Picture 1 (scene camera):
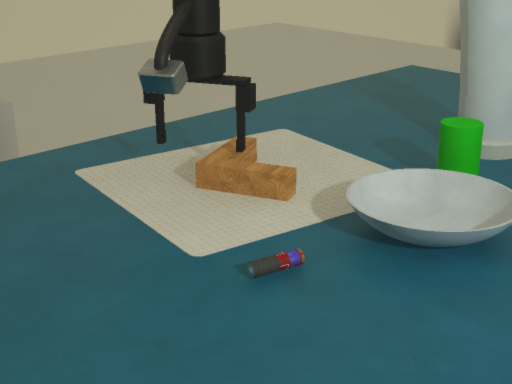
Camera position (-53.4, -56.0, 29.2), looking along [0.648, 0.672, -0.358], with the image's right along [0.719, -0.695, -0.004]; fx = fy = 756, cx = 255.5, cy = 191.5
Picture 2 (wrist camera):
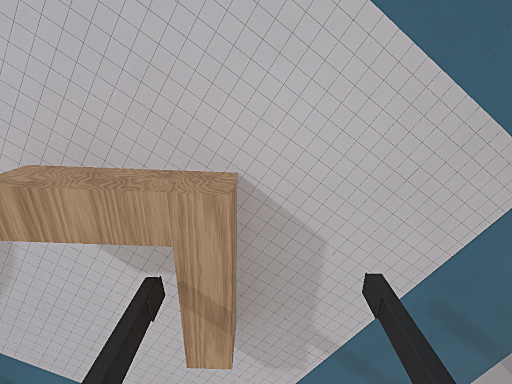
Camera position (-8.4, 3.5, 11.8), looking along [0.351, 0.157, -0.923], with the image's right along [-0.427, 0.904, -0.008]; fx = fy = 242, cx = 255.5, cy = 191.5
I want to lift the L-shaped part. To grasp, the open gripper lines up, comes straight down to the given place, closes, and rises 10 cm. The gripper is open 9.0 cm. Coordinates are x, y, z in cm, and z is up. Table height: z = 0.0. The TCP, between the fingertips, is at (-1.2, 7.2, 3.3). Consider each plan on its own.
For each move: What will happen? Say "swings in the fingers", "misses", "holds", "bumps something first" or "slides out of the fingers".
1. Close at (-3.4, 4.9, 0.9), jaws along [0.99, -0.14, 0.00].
bumps something first
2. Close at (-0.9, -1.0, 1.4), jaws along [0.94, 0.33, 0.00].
holds
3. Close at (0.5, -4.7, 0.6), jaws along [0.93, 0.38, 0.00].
holds
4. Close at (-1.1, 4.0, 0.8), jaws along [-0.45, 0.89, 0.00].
holds
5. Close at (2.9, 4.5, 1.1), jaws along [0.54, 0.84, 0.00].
bumps something first
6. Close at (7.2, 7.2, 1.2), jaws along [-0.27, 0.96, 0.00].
misses
